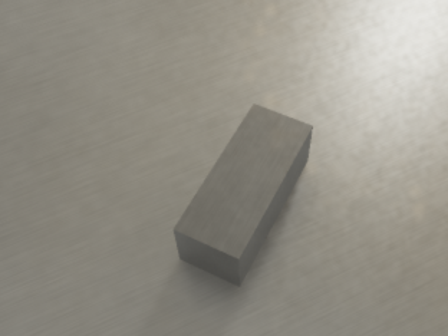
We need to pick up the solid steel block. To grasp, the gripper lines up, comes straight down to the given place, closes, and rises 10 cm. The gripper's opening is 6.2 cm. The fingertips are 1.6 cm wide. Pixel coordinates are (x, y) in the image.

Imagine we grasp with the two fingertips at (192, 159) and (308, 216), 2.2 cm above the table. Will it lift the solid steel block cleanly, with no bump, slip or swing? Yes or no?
Yes
